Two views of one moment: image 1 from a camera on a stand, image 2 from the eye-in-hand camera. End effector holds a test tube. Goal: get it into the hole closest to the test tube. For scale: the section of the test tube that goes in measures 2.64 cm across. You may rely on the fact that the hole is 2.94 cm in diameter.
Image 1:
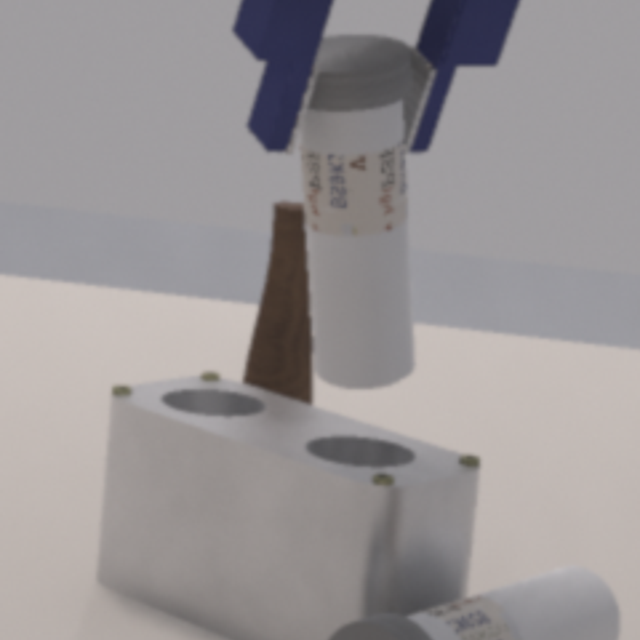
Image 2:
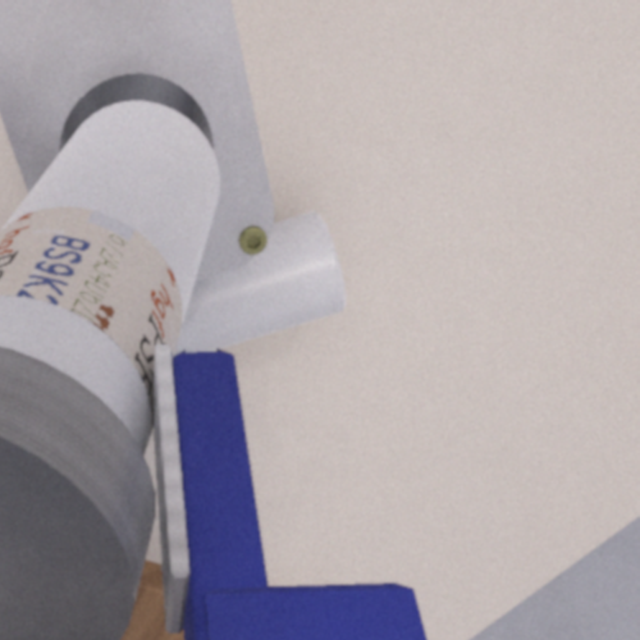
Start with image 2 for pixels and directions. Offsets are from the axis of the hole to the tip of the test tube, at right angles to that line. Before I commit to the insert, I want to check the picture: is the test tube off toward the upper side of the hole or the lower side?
It's off toward the upper side in the picture.

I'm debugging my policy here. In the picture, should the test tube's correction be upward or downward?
Downward

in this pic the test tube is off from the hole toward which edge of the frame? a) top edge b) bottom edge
a

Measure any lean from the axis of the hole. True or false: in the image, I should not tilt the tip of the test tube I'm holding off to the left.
False

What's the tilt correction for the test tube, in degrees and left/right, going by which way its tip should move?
13° left

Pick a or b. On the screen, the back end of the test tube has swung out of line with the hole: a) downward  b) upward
a

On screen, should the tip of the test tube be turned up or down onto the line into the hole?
down
